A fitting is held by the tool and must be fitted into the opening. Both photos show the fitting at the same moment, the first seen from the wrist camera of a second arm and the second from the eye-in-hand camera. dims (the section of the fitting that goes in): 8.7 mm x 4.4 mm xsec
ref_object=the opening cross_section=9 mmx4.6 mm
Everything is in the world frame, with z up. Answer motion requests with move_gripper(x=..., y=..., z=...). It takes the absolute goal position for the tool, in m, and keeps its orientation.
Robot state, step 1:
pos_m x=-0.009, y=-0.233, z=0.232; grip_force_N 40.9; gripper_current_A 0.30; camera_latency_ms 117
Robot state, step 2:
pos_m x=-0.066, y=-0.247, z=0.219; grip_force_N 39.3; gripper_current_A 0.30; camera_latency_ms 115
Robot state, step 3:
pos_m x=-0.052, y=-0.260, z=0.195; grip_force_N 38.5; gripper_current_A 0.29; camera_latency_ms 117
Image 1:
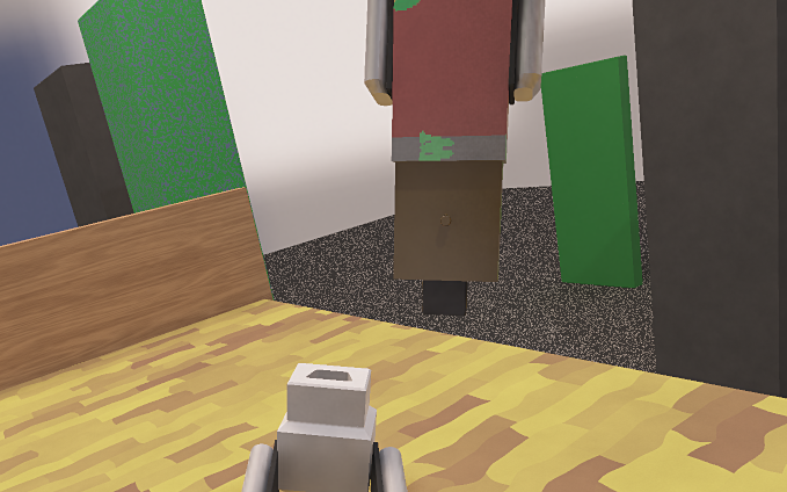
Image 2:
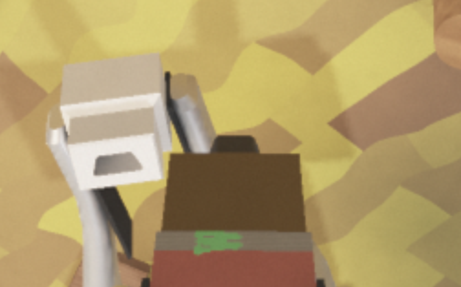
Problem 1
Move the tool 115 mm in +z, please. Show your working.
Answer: Now at x=-0.052, y=-0.260, z=0.195
Move by x=0.000, y=0.000, z=0.115
x: -0.052 + 0.000 = -0.052
y: -0.260 + 0.000 = -0.260
z: 0.195 + 0.115 = 0.310
So: move_gripper(x=-0.052, y=-0.260, z=0.310)
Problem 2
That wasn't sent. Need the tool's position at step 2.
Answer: x=-0.066, y=-0.247, z=0.219
